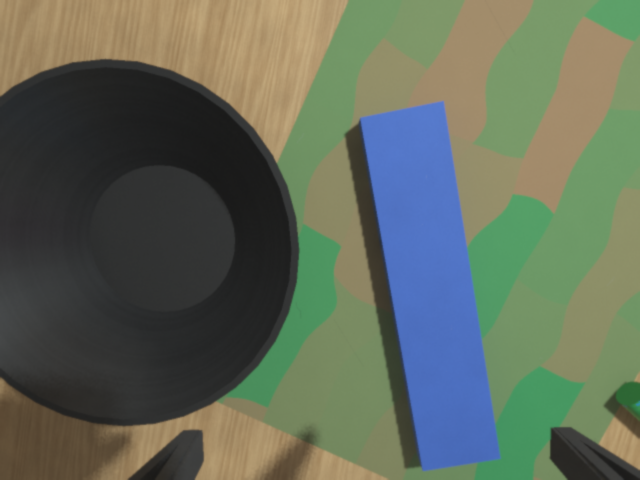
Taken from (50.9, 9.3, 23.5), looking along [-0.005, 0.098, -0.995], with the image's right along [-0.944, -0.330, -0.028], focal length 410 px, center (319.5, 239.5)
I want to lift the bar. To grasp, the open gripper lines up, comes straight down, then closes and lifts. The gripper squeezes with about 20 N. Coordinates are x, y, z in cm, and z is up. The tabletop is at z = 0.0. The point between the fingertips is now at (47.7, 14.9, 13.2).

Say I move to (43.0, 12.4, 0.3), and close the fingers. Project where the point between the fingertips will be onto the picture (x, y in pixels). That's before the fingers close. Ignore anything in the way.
(444, 298)

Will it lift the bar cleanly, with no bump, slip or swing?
Yes.

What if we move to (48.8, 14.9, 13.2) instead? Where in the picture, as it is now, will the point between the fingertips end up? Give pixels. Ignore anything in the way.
(335, 430)

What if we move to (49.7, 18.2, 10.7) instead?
(277, 467)

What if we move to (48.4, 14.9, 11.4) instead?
(349, 402)

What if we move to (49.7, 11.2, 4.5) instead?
(342, 249)

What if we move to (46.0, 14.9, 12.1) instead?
(426, 440)

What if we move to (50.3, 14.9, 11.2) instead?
(291, 379)
